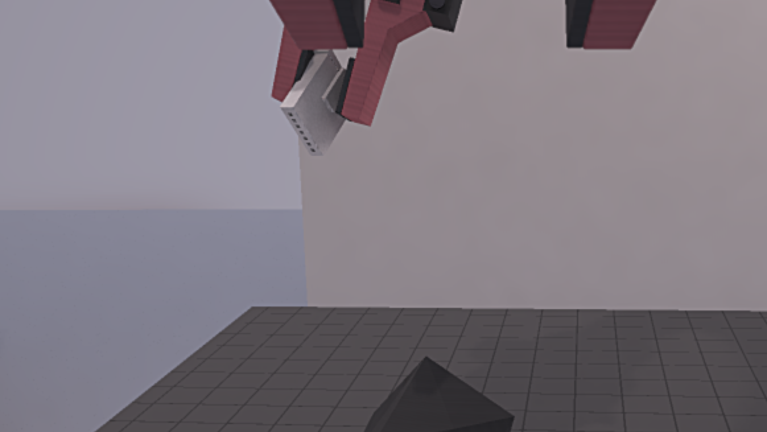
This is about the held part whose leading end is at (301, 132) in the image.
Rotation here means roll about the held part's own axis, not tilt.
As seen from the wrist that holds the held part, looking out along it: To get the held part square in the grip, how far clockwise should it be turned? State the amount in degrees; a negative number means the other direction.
-26
